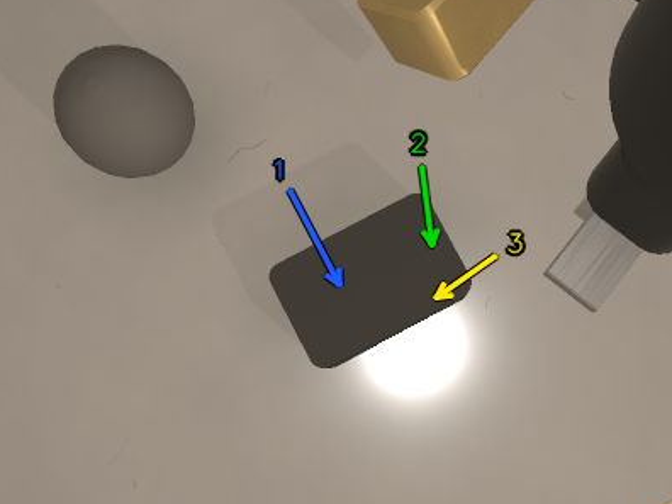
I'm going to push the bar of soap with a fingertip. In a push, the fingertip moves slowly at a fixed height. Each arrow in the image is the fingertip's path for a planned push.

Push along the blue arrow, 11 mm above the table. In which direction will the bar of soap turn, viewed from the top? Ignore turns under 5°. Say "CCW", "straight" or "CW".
CCW
